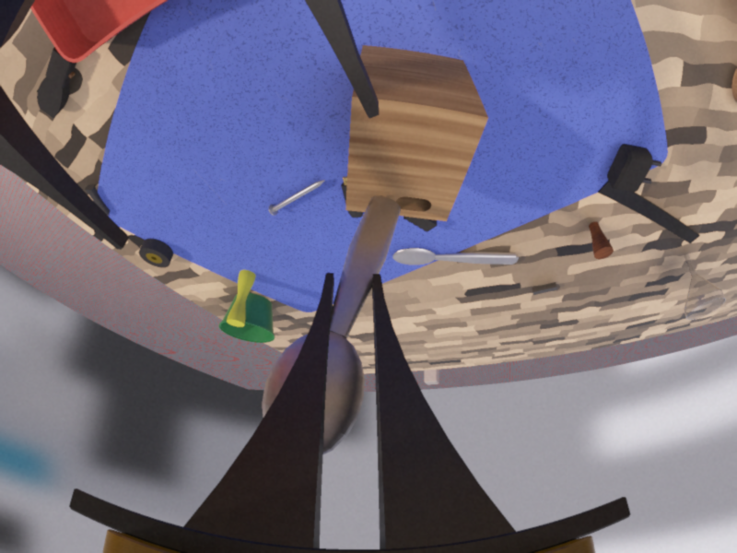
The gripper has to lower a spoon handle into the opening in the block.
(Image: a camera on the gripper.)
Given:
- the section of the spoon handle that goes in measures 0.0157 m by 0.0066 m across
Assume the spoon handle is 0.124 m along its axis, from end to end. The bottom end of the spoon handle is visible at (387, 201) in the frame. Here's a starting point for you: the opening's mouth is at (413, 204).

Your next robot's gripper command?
Swing the spoon handle's tail end 9.1° right and 16.4° away from the camera, pivoting on its leading end. Turn it 10.8° counterclockwise, as seen from its tail end. Move the spoon handle 13 mm right and 6 mm away from the camera. Then push it straight in.
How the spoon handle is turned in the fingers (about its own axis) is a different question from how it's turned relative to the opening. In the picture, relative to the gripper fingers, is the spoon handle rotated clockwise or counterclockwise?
It's rotated clockwise.
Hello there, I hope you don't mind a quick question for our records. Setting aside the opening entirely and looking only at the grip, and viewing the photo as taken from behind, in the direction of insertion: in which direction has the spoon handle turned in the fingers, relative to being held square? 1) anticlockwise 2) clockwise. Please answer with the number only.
2
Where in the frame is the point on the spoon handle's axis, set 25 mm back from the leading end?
(376, 229)
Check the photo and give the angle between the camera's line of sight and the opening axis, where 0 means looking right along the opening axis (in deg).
46.9
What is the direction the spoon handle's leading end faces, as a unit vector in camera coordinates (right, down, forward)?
[0.24, -0.68, 0.69]
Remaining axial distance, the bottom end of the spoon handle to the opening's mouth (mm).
3 mm
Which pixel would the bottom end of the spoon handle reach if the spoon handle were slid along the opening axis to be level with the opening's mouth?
(387, 196)
